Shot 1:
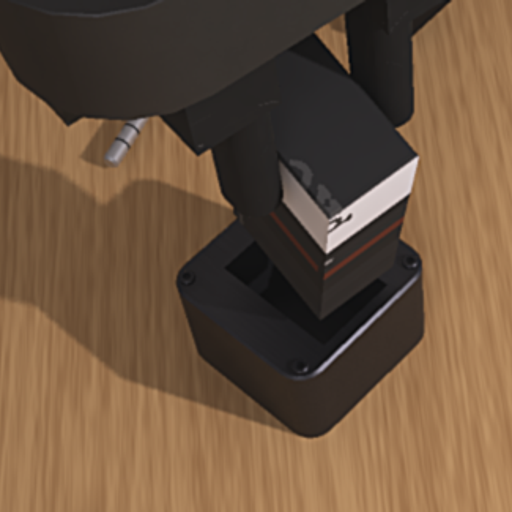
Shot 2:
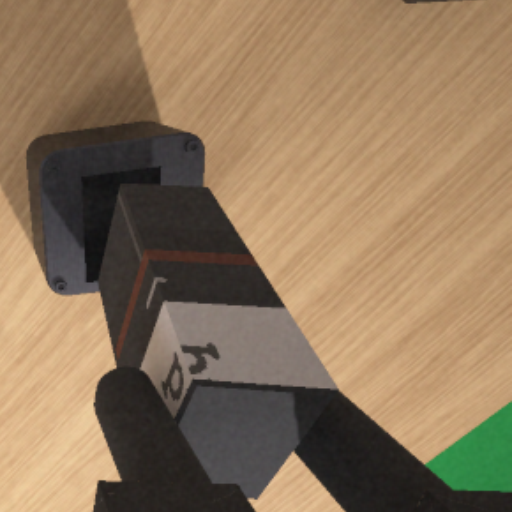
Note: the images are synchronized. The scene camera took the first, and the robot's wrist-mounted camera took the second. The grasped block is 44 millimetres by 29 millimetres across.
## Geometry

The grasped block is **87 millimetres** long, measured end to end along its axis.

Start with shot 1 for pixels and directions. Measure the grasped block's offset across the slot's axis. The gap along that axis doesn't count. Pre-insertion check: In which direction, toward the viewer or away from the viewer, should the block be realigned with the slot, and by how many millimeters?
Toward the viewer, 3.4 mm
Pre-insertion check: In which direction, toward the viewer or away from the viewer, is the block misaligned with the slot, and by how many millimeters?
Away from the viewer, 3.4 mm
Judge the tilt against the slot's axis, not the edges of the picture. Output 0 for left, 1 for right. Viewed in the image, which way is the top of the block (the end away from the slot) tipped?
1
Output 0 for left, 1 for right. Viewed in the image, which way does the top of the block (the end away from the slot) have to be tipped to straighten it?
0
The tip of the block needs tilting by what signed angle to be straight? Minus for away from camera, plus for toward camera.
+16°
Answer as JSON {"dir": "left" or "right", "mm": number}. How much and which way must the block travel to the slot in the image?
{"dir": "left", "mm": 4.3}
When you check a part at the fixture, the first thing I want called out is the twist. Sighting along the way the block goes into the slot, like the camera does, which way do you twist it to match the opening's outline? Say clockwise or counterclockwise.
counterclockwise
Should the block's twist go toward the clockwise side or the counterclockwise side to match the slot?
counterclockwise
